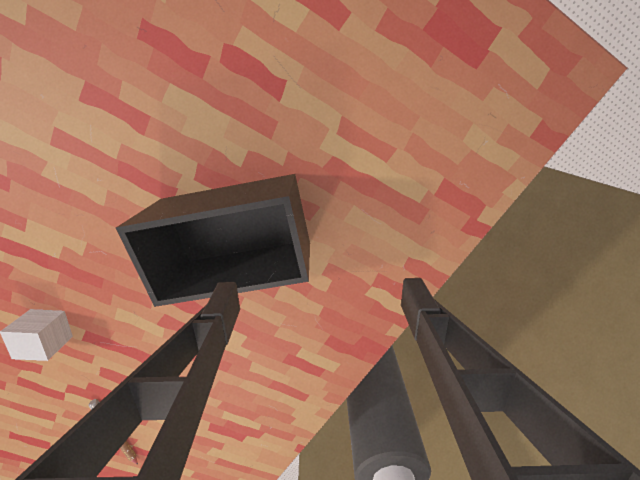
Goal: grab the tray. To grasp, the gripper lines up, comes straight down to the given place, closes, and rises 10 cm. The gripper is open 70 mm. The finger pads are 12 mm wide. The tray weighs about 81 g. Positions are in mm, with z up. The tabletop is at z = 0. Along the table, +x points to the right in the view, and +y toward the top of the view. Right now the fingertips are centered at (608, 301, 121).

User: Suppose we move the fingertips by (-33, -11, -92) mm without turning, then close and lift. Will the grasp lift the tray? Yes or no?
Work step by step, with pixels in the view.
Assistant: Open fingertips: (222, 235) and (320, 232)
Their height above the table: 29 mm
Way in: clear.
The fingers overlap it by 30 mm from their tips.
Width at the pads: 5 mm
Once gripped, the pads press on it head-on.
Weight: about 81 g
Center of mass: (230, 234), 52 mm horizontally from the middle of where it's gripped
The pads can hold that.
Answer: Yes
